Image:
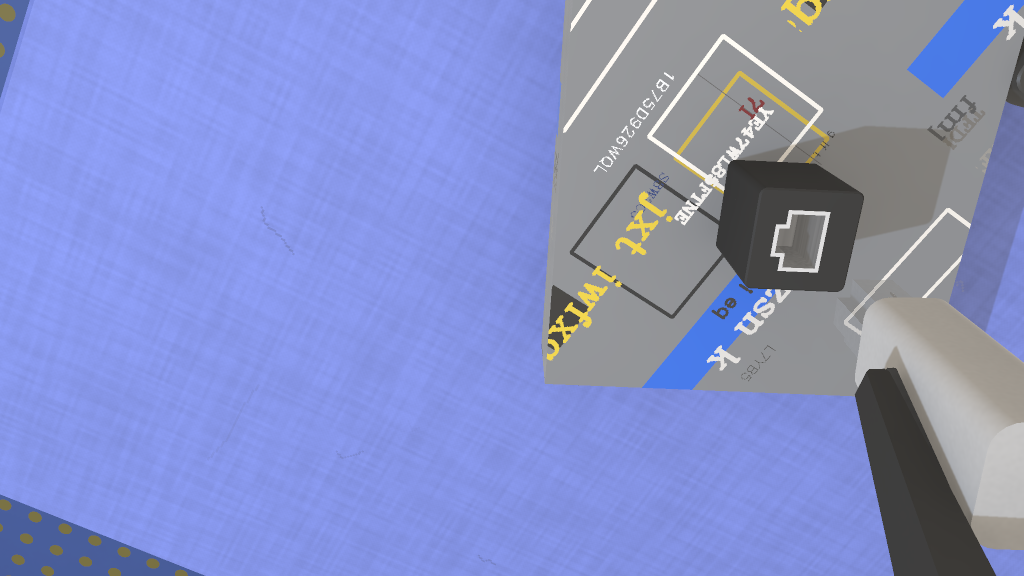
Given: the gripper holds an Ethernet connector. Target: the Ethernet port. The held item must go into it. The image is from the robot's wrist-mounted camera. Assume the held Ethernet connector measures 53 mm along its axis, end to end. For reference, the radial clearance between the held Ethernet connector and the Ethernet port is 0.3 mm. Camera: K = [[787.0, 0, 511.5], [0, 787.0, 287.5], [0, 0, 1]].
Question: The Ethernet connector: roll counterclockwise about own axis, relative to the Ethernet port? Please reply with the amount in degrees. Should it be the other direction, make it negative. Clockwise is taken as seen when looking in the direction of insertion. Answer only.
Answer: 3
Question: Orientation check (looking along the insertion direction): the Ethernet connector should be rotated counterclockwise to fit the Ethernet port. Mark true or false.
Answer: False
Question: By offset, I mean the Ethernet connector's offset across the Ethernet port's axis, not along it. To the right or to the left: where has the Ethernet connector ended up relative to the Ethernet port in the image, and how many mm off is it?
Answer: To the left, 2 mm
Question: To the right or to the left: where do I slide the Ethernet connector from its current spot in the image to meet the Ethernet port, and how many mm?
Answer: To the right, 2 mm
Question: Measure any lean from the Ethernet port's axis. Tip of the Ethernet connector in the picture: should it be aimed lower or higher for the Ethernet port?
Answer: higher
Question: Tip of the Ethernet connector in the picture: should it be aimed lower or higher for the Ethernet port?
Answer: higher
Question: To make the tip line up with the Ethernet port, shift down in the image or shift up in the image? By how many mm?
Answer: 0 mm
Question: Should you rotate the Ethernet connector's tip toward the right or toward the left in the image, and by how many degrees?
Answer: Toward the left, 4°
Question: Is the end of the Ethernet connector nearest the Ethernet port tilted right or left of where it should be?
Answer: right
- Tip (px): (866, 310)
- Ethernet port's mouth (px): (803, 241)
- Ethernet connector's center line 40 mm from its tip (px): (981, 427)
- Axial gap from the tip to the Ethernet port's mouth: 37 mm
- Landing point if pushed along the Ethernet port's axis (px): (794, 241)
